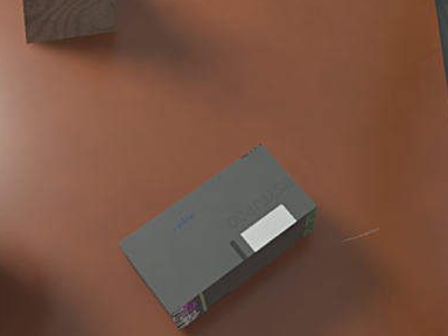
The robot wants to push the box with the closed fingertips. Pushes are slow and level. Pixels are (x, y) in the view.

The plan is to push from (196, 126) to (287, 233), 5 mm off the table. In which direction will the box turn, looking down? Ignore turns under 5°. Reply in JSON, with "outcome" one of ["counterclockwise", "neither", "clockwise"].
{"outcome": "clockwise"}
